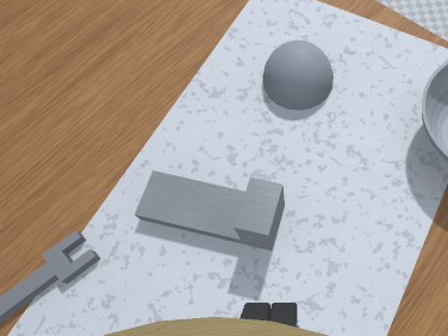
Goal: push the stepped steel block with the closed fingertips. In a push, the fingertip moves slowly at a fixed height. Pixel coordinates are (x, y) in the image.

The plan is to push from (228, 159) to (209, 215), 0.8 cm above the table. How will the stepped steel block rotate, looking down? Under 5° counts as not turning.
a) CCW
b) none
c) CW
a

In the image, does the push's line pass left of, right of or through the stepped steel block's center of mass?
Left of it

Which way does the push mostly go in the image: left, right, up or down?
down
